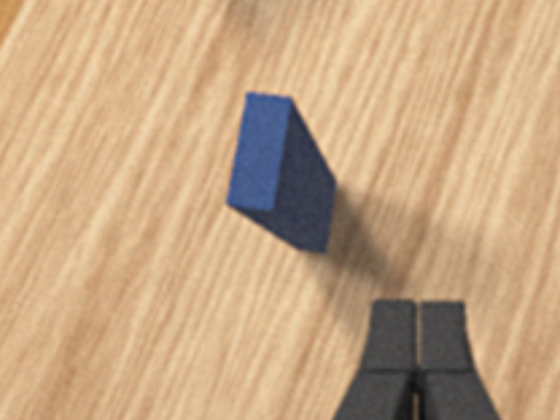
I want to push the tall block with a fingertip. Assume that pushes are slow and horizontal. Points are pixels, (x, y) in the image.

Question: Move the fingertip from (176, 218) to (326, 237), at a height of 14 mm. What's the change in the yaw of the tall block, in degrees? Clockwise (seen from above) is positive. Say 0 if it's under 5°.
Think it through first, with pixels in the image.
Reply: In the image, it goes mostly right.
The center of mass is at (294, 190). Projected to the push's height, it's at (312, 209).
The push's line passes below the center of mass.
Pushing right, below the center of mass, turns it counterclockwise.
Answer: -65
